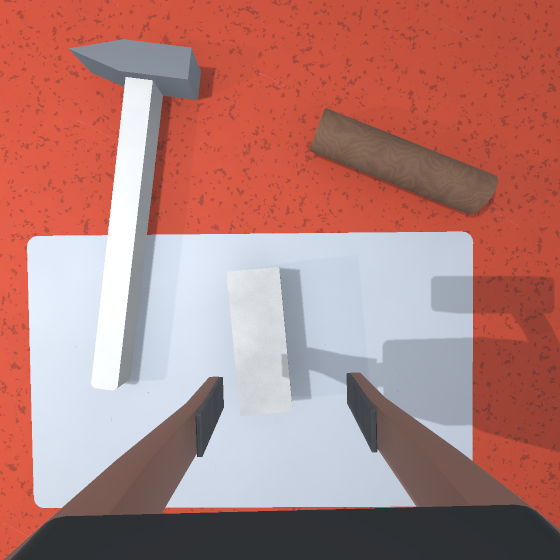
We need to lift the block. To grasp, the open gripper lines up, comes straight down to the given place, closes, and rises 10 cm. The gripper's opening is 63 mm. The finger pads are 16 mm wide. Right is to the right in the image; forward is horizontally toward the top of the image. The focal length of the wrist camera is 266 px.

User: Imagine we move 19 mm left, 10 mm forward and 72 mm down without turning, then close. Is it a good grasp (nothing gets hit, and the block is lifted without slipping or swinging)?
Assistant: Yes.

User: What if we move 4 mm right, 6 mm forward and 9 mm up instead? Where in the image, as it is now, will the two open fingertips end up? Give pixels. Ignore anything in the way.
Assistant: (227, 388) and (359, 384)

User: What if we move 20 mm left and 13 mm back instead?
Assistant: (184, 417) and (307, 414)

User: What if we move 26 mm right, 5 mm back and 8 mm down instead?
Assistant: (275, 394) and (391, 391)

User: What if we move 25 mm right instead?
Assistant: (271, 392) and (394, 388)

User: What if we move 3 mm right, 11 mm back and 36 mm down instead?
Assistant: (240, 384) and (337, 381)

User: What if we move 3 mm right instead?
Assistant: (229, 391) and (352, 387)

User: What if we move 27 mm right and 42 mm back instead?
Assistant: (276, 473) and (398, 469)

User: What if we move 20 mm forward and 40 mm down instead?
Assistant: (237, 334) and (332, 331)
